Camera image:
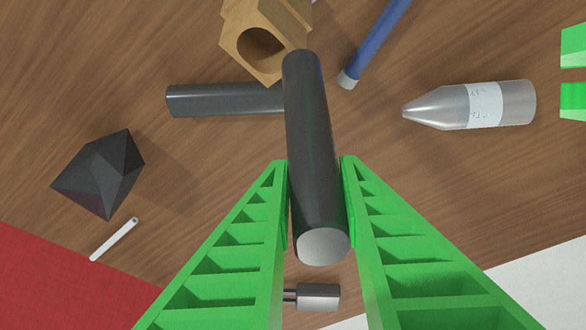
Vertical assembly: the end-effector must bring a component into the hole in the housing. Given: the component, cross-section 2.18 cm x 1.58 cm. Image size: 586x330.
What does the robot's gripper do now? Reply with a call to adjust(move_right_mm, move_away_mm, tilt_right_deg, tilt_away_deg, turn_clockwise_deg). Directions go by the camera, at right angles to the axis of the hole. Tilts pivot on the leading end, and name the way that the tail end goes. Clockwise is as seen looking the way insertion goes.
adjust(-16.1, -5.0, -4, -1, -37)

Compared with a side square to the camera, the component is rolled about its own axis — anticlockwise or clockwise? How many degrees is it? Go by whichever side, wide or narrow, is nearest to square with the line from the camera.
Clockwise, 2°

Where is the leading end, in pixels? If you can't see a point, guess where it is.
(301, 70)

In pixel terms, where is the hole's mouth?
(262, 51)

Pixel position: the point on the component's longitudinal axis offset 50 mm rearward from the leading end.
(311, 159)

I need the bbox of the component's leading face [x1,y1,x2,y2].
[283, 49, 318, 90]

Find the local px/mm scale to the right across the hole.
2.5

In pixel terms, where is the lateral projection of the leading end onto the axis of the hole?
(262, 57)

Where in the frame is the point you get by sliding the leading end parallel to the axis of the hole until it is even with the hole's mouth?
(301, 65)

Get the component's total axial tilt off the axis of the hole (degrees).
5°

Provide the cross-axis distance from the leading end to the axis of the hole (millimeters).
17 mm
